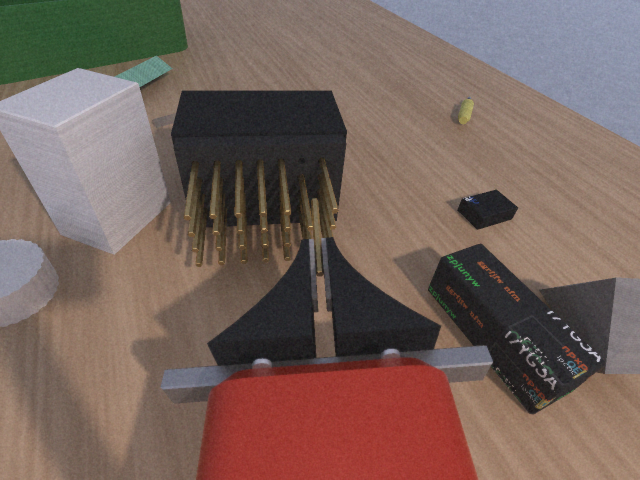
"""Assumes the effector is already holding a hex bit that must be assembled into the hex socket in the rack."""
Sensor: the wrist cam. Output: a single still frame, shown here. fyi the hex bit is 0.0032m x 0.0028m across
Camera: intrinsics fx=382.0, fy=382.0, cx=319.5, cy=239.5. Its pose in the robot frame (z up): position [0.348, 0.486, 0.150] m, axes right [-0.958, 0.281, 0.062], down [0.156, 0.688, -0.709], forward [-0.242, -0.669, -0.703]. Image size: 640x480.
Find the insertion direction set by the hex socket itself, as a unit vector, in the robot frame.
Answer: [-0.14, -0.99, 0.00]

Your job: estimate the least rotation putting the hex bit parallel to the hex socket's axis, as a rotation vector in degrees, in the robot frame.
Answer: [0, 0, 5]

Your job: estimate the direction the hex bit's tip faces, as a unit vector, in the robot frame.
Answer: [-0.23, -0.97, 0.00]
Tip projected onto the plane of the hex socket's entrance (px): [306, 161]
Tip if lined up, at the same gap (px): [309, 200]

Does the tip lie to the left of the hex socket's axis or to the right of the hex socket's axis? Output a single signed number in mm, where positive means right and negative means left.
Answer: 2.3

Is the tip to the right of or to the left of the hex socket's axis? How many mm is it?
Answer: Right, 2.3 mm

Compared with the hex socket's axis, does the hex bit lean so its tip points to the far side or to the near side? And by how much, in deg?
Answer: Far side, 1°

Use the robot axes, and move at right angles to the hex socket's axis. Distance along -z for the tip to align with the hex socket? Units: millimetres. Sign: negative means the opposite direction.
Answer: -0.1

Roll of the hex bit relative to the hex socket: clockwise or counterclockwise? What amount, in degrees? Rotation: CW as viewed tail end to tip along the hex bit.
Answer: Unclear from this view: somewhere between 31° clockwise and 13° counterclockwise. I'd look again from closer, or from another side.

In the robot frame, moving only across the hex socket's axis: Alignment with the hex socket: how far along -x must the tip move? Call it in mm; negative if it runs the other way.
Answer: -2.3
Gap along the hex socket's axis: 31.0 mm
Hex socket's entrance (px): [301, 161]
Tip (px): [314, 200]

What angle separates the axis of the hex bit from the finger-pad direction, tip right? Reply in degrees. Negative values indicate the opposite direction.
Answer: 0

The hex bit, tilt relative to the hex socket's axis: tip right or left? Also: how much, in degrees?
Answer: Right, 5°

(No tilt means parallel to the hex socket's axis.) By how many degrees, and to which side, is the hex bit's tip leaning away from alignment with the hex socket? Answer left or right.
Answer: 5 degrees, right
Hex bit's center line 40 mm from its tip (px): [319, 268]
